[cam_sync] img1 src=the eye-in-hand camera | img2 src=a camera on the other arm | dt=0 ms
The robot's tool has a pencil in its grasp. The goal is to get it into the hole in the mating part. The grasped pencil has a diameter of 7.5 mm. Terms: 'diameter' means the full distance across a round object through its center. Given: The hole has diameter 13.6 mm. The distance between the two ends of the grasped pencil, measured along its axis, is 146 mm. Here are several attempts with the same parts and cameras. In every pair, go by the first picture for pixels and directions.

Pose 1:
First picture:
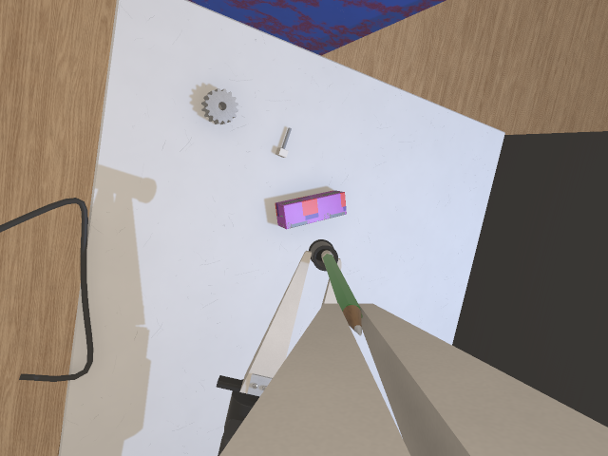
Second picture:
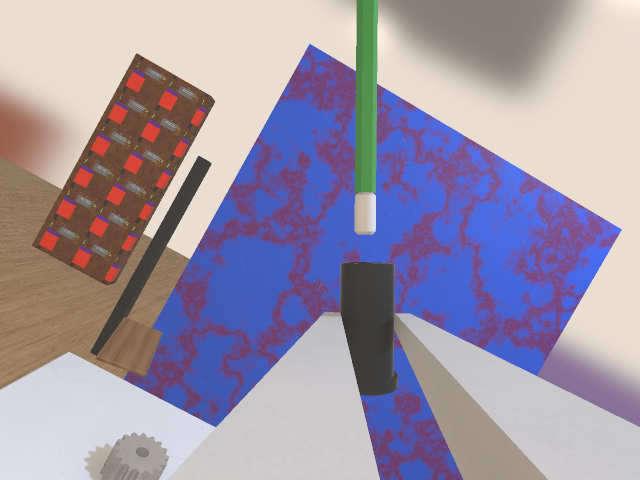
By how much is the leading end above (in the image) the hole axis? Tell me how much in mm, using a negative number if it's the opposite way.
3.1
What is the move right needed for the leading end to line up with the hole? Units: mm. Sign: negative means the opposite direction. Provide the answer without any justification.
-0.1
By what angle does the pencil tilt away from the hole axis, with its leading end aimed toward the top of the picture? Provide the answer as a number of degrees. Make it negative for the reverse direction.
2.2
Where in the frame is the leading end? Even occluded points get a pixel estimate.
(326, 255)
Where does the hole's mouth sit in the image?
(325, 258)
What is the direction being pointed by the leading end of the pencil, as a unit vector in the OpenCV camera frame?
[0.00, -0.08, 1.00]

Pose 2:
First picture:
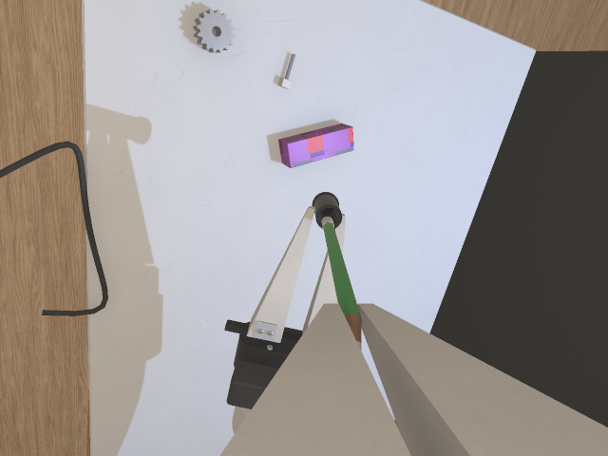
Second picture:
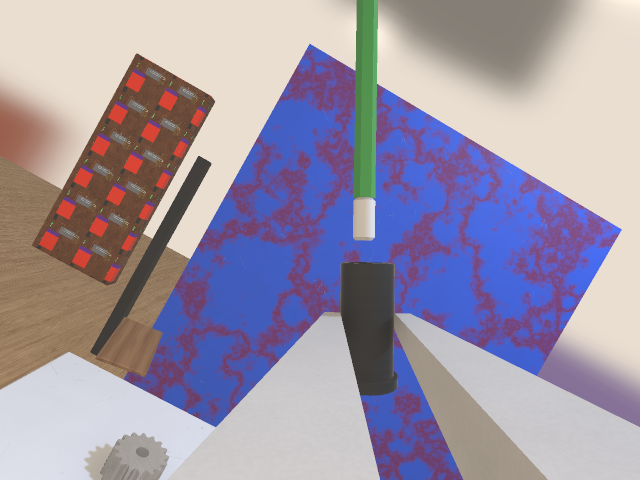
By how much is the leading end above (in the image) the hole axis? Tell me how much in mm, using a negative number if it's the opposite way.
-0.7
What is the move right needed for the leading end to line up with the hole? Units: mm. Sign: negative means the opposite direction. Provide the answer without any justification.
1.8
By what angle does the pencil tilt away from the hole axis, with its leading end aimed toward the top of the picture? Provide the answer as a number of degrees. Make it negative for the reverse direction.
0.0
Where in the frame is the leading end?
(327, 221)
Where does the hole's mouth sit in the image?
(329, 217)
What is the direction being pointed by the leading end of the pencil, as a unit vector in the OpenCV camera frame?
[0.00, -0.28, 0.96]

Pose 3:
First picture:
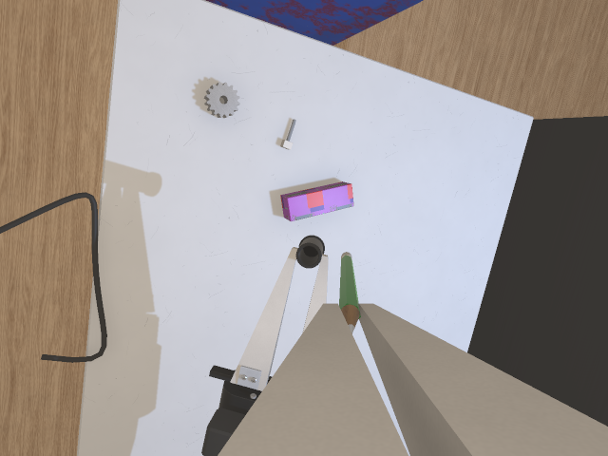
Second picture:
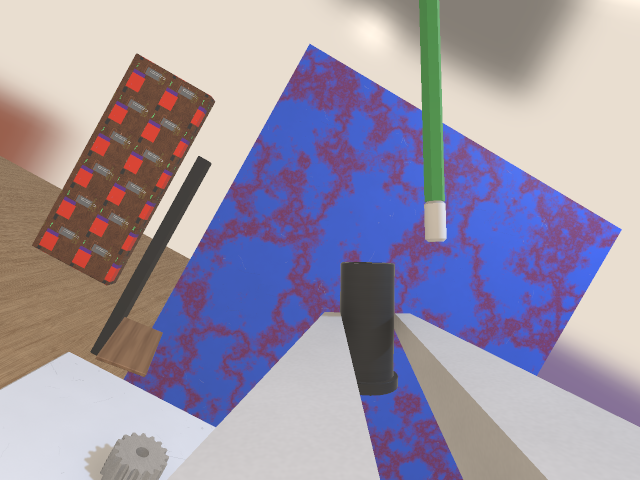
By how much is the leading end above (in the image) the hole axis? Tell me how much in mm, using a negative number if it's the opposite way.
0.6
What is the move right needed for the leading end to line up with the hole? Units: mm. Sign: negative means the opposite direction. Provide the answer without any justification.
-26.4
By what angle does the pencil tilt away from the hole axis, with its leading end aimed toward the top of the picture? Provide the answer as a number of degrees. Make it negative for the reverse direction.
-0.6
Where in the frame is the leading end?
(346, 257)
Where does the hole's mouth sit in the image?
(308, 255)
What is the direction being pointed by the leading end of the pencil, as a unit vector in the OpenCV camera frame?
[0.11, -0.07, 0.99]

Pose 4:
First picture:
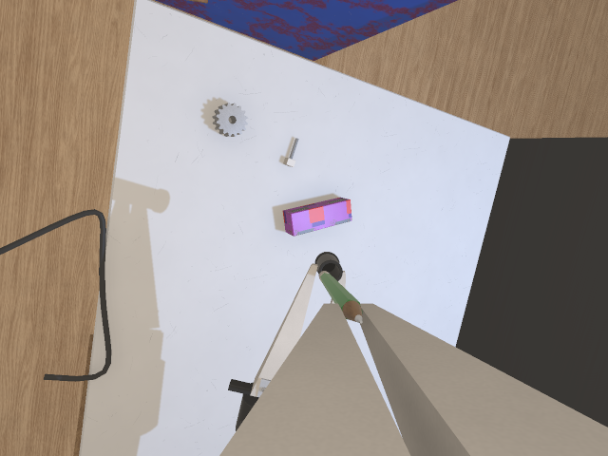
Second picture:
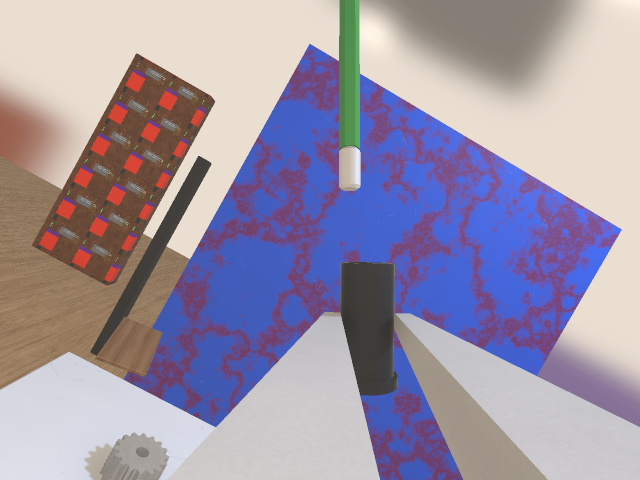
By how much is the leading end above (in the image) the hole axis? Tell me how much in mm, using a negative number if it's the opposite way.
1.8
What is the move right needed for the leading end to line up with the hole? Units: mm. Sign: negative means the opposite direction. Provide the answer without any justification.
6.3
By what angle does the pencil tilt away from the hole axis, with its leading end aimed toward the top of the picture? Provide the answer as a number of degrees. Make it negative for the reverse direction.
-5.7
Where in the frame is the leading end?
(324, 276)
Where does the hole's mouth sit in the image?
(330, 272)
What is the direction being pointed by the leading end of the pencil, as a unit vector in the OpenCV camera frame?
[-0.02, 0.04, 1.00]
